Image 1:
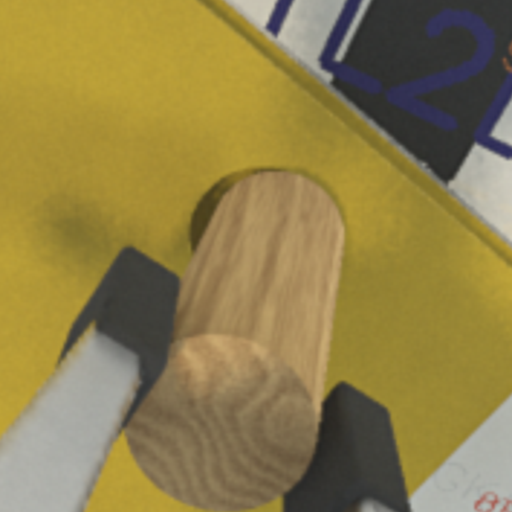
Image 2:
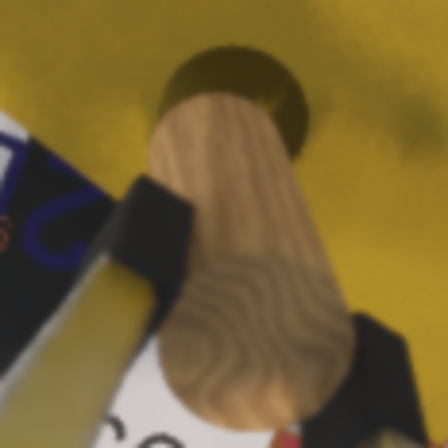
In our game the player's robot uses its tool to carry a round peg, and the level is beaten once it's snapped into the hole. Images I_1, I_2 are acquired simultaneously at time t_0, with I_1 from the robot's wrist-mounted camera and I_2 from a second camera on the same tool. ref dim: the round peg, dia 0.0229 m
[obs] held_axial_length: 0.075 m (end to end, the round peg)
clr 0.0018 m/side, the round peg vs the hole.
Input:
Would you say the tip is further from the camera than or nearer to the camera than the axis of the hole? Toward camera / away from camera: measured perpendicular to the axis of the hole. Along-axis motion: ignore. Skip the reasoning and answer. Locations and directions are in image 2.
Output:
further

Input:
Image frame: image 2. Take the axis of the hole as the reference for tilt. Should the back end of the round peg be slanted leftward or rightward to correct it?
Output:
It should be slanted leftward.

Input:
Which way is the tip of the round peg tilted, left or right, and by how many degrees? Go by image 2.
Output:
Left, 6 degrees

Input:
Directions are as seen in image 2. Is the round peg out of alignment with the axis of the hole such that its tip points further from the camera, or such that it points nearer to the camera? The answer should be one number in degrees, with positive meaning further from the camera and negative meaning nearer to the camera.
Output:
1

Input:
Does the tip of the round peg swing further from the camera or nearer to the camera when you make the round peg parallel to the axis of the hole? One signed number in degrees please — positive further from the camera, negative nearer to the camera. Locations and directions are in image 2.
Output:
-1
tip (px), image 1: [277, 237]
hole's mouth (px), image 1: [261, 239]
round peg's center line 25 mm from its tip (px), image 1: [262, 285]
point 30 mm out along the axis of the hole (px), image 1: [261, 295]
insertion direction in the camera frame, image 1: [-0.01, -0.41, 0.91]
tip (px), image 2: [216, 160]
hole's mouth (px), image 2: [233, 120]
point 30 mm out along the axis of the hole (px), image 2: [228, 171]
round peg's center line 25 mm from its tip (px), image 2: [226, 208]
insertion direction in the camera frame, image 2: [-0.01, -0.41, 0.91]
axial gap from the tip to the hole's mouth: 11.3 mm
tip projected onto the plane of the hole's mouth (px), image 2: [219, 141]
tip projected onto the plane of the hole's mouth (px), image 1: [276, 218]

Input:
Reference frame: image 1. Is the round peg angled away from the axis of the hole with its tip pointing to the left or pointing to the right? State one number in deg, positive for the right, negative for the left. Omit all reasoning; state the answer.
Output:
6

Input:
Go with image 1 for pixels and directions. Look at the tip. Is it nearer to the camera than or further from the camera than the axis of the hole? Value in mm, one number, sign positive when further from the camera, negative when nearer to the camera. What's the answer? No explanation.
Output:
-3.8

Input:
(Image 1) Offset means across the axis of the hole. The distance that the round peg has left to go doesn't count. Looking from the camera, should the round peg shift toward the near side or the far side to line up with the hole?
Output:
Far side

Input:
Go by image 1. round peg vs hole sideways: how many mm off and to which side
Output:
2.8 mm, right

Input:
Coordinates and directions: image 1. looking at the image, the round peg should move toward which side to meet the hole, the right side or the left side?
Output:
the left side
